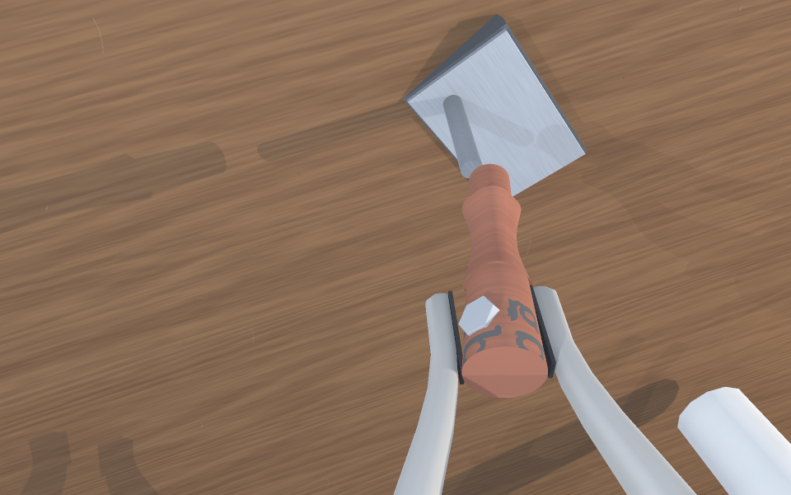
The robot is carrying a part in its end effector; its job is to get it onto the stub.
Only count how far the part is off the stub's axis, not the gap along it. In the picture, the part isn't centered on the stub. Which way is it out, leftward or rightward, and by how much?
Rightward, 4 mm
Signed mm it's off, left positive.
-4 mm
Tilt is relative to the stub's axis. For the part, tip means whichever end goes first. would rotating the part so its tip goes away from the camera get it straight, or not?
no
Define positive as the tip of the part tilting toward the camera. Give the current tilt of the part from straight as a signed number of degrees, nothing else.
-7
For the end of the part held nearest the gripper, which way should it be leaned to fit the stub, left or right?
right
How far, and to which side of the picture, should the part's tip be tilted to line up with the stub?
7° to the left
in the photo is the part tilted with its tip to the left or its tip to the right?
right
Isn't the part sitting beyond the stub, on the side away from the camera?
No
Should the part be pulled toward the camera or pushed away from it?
pushed
